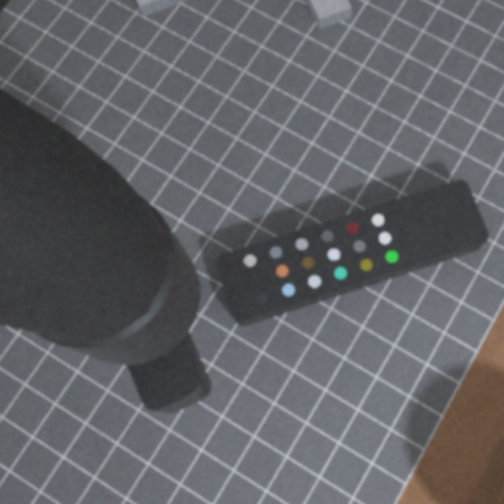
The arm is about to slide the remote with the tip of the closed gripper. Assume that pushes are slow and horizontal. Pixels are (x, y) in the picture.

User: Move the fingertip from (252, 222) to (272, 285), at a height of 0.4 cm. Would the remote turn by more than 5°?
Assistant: Yes
